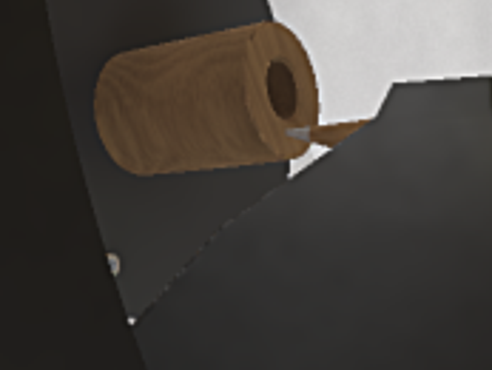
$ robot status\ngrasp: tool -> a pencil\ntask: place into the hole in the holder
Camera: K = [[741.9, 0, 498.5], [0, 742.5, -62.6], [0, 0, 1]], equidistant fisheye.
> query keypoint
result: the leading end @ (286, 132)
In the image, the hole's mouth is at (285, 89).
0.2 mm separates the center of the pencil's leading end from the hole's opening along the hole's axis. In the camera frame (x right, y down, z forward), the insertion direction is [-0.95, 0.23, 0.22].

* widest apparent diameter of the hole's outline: 60 px
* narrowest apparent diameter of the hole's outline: 30 px
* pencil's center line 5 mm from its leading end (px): (311, 134)
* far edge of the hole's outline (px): (300, 87)
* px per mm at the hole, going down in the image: 5.6
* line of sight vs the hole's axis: 59 degrees
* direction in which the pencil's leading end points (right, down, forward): [-0.96, 0.05, 0.27]
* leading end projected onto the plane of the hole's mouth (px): (285, 132)
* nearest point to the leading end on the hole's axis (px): (286, 89)
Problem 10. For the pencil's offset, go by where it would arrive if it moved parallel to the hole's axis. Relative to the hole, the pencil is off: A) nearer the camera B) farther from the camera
A
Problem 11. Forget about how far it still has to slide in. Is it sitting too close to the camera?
Yes
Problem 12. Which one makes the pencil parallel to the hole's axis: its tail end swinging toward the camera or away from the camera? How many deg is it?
away, 1 degree
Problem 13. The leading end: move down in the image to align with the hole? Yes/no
no
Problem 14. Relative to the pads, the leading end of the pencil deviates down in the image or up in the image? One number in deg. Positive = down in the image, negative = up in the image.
0
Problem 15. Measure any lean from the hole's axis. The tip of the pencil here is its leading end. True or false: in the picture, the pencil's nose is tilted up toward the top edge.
True
